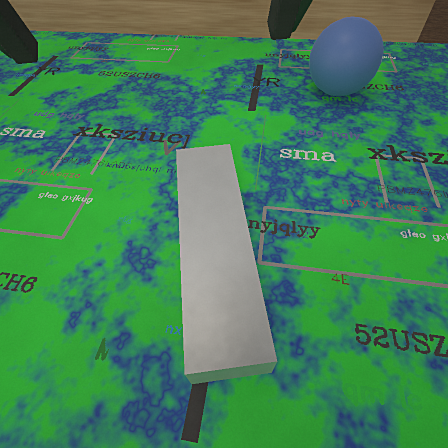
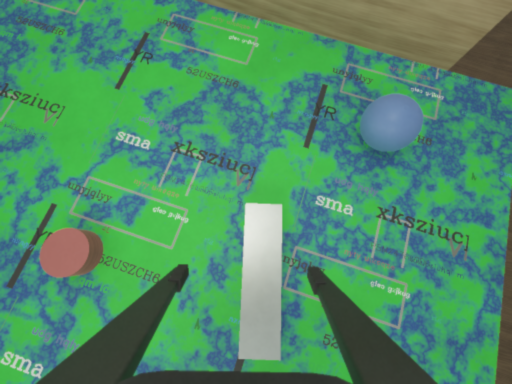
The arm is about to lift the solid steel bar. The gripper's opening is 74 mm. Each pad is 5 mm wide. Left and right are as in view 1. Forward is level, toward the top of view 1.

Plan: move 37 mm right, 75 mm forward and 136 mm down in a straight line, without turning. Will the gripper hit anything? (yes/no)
yes
